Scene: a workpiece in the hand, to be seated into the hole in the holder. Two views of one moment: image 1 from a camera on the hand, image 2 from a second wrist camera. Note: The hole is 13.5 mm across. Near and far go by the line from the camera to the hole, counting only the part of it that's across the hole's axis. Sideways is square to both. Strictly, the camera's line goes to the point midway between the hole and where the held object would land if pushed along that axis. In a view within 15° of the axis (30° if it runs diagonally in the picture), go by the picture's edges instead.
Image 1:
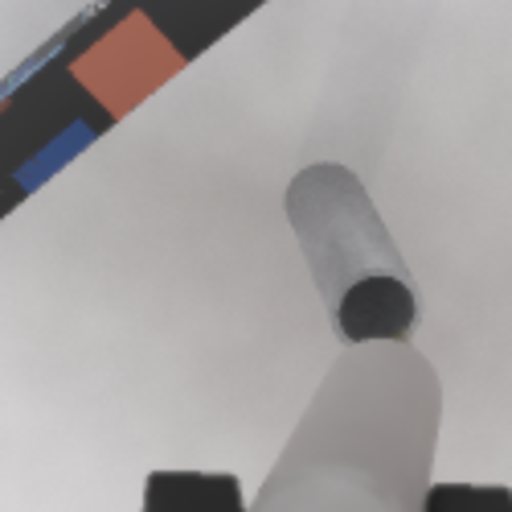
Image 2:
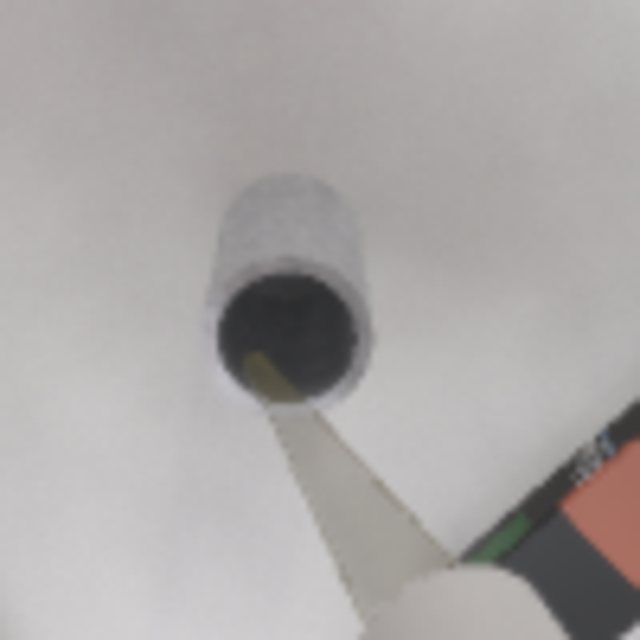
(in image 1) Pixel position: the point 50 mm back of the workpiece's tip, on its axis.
(380, 404)
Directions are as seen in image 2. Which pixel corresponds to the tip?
(253, 361)
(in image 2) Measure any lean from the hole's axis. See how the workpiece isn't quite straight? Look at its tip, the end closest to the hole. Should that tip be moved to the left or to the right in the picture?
Right
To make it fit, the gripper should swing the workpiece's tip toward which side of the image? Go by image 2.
Right
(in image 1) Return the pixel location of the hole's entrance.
(377, 311)
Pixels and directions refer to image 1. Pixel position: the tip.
(404, 333)
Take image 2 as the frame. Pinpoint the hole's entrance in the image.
(287, 338)
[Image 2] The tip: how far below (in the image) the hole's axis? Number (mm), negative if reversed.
0.3
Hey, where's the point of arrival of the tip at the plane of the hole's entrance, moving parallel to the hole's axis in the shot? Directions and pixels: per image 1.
(394, 311)
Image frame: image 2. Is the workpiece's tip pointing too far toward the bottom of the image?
No
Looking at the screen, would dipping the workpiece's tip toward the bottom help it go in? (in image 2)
Yes
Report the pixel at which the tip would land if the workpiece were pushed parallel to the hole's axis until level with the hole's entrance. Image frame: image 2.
(255, 341)
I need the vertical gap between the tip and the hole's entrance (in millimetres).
7.9 mm
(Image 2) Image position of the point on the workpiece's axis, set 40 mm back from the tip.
(414, 601)
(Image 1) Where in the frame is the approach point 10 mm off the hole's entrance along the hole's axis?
(389, 339)
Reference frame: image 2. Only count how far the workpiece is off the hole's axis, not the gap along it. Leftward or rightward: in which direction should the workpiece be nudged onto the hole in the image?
Rightward
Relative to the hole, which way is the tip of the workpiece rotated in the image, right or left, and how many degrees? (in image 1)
Right, 8 degrees
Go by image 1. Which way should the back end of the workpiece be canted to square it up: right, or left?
It should be canted right.
